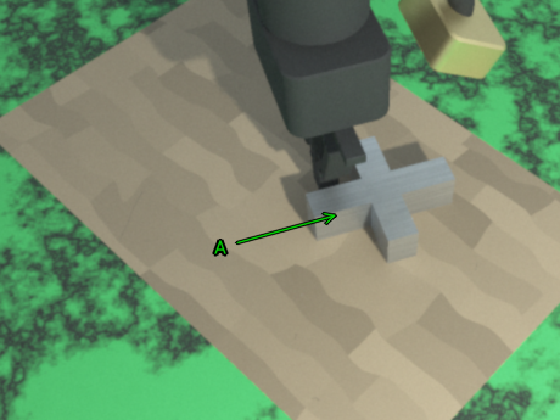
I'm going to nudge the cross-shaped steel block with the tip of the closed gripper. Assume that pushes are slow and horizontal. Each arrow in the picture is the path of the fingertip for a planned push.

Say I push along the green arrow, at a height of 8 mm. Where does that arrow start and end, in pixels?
From (237, 242) to (334, 215)

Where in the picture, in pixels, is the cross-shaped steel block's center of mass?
(380, 198)

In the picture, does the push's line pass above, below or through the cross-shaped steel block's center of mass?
Through it

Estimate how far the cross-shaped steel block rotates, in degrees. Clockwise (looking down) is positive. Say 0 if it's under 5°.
0
